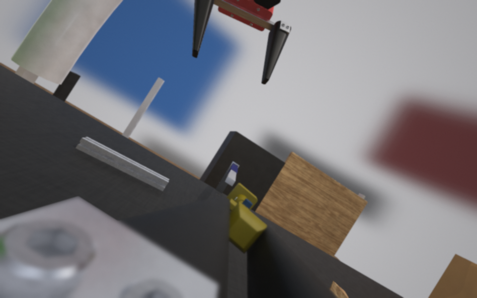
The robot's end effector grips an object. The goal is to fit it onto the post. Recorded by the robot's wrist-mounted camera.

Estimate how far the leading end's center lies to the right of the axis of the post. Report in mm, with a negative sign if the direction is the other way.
9

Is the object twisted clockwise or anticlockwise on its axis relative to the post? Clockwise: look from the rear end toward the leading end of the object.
clockwise

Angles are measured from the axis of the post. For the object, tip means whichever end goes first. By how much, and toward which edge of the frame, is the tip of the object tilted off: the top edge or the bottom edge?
2° toward the bottom edge

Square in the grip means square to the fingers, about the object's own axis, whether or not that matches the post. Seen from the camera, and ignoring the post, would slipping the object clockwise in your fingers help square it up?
No

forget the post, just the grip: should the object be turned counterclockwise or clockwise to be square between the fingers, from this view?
counterclockwise

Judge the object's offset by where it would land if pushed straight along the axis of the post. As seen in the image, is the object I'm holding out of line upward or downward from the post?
downward

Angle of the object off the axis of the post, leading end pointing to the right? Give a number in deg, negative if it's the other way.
0
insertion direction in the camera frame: [0.00, 0.01, 1.00]
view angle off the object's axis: 11 degrees

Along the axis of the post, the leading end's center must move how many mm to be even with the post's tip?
Can't tell exactly when looking along the axis: probably 0 to 9 mm. A side view would help.
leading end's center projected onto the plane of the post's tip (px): (241, 197)
